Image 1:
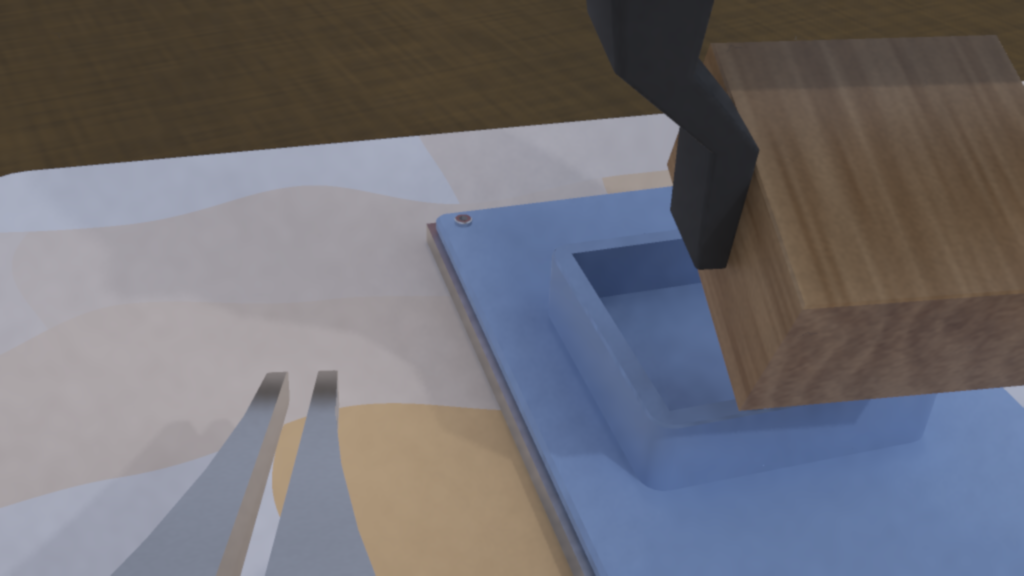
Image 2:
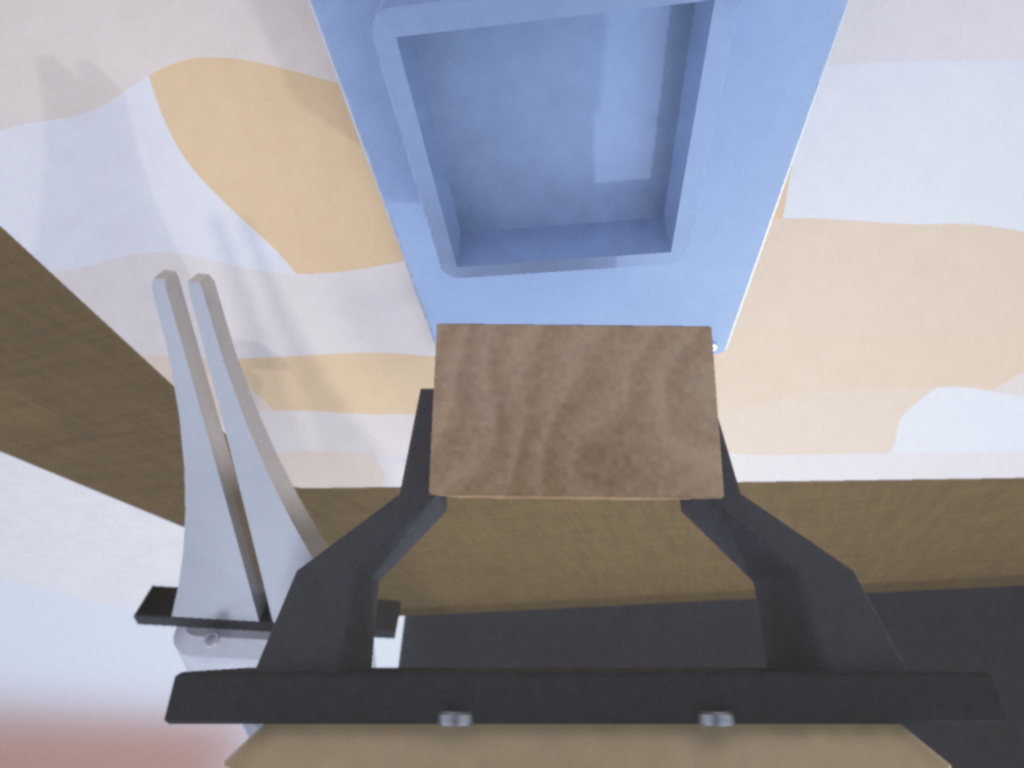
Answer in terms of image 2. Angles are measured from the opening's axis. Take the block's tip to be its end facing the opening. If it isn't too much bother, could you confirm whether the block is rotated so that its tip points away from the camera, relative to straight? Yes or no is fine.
No
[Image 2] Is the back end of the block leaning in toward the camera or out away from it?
away
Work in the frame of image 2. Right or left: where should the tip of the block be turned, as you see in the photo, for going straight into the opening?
left
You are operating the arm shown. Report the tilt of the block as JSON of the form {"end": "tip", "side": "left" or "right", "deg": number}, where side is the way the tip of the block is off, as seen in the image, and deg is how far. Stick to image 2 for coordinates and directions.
{"end": "tip", "side": "right", "deg": 2}
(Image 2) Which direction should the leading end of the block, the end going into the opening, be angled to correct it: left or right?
left
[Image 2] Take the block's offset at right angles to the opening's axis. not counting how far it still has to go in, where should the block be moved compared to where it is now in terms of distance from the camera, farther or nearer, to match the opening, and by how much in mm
nearer, 26 mm
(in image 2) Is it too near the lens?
No
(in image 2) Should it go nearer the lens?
Yes
